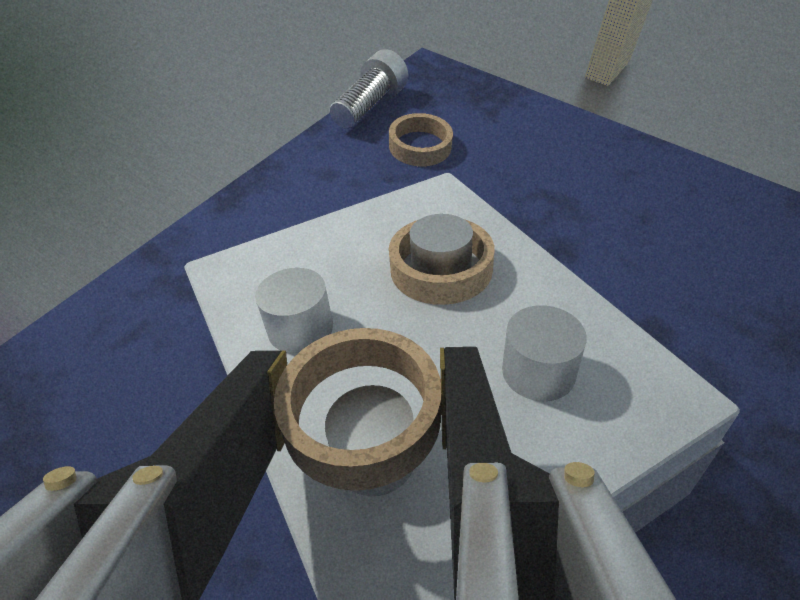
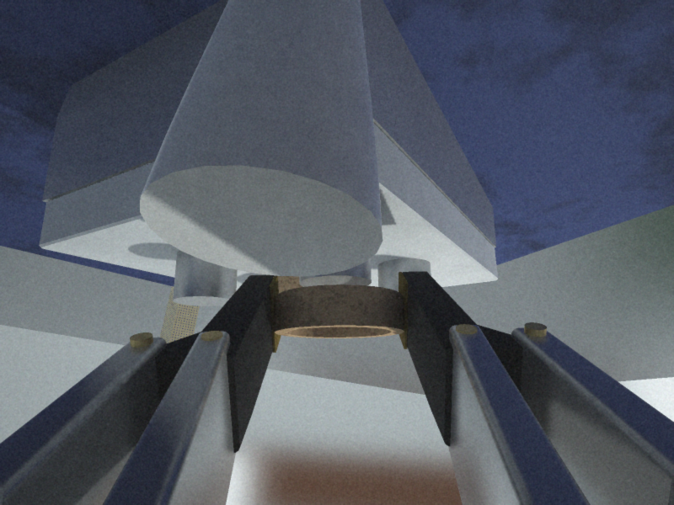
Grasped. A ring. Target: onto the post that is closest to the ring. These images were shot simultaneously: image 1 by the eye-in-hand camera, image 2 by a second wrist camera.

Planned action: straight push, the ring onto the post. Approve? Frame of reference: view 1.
Yes. It's lined up and straight, so push it straight on.
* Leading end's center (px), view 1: (362, 415)
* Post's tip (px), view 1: (369, 421)
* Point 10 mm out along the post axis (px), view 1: (365, 400)
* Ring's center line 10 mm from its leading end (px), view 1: (358, 393)
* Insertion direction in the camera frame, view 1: [0.04, 0.72, 0.69]
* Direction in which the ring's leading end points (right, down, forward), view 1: [0.03, 0.72, 0.69]
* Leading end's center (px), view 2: (339, 297)
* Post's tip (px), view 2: (335, 283)
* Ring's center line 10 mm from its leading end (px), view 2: (339, 326)
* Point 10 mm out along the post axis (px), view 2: (335, 312)
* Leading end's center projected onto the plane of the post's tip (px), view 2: (339, 282)
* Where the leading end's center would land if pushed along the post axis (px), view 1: (364, 426)
